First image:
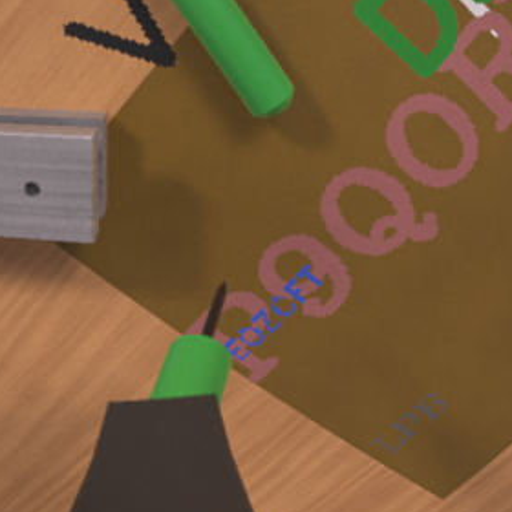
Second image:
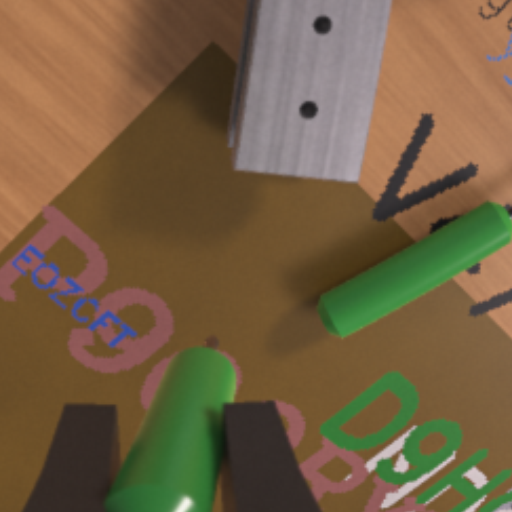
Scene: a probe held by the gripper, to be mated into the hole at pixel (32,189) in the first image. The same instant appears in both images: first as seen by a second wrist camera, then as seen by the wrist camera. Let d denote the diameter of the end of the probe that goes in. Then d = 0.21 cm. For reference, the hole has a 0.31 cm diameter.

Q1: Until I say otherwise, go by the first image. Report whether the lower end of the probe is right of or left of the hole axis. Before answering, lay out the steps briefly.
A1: Tip at (225,281), hole at (32,189)
Gap along the axis ≈ 11.7 mm
Pushed straight in, it lands at (223,251)
Its miss has a component of 201.9 px right
Scale that way ≈ 5.3 px/mm
Offset = 201.9 / 5.3 = 38.1 mm
Answer: Right
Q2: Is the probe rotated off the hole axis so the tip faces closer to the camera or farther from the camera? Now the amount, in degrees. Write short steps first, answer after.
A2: Tip at (225,281)
20 mm back along its center line: (199,359)
If it were straight, that would be at (229,345)
The difference has a component of 23.0 px farther from the camera
At about 5.51 px/mm, that's 23.0 / 5.51 = 4.2 mm
Its rear end leans asin(4.2 / 20) = 12° that way, so its tip points closer to the camera
Answer: Closer, 12°
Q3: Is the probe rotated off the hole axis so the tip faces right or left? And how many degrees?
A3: Right, 10°
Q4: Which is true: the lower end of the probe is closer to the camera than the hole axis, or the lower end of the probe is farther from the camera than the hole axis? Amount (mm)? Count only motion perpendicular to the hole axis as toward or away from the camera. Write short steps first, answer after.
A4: The first image: tip at (225,281), hole at (32,189)
The second image: tip at (213,335), hole at (308,110)
Let g be the gap along the axis, d the offset away from the first image's camera, and s the offset to the right in the first image
s ≈ 38.1 mm
In the first image it looks -4.9 mm out along the axis: 0.43 g + 0.84 d - 0.32 s = -4.9
In the second image it looks 23.2 mm out along the axis: 0.31 g - 0.76 d + 0.57 s = 23.2
Solving: g = 11.6 mm, d = 2.8 mm
Answer: Farther, 2.8 mm
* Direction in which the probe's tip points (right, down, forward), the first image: [0.27, -0.41, 0.87]
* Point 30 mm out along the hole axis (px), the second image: (348,172)
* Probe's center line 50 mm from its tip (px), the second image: (166,486)
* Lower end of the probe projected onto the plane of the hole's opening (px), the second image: (210,300)
